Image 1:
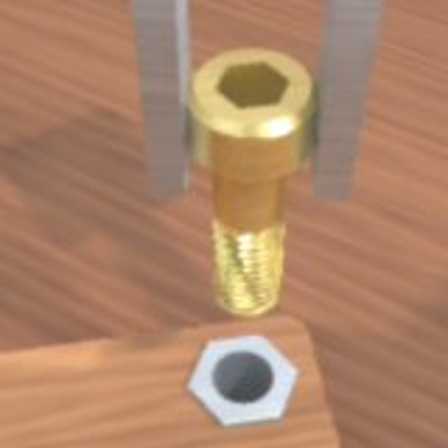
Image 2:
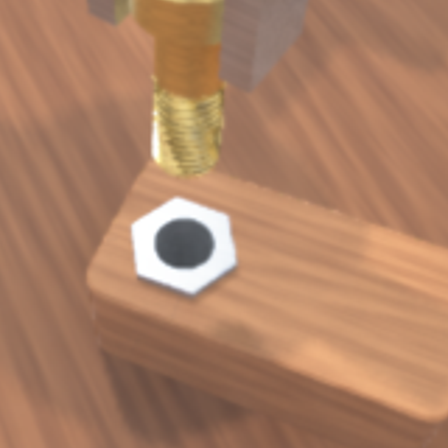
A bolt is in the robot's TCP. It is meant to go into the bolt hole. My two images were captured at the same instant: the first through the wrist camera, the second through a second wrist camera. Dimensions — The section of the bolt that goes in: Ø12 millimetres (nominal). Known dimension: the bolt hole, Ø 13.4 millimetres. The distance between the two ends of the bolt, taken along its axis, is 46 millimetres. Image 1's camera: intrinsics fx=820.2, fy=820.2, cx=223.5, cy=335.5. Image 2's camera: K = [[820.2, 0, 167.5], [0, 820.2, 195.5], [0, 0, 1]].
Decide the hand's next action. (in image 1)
It's lined up and straight, so push it straight in.
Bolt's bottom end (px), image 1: (247, 291)
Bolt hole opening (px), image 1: (242, 376)
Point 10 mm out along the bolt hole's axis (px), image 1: (243, 350)
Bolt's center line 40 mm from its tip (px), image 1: (251, 118)
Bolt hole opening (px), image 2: (183, 243)
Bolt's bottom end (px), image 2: (186, 154)
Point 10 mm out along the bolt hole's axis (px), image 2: (184, 217)
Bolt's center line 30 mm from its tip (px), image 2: (191, 34)
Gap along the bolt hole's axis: 30.1 mm
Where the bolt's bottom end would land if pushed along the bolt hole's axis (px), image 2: (184, 241)
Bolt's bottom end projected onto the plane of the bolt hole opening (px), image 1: (243, 378)
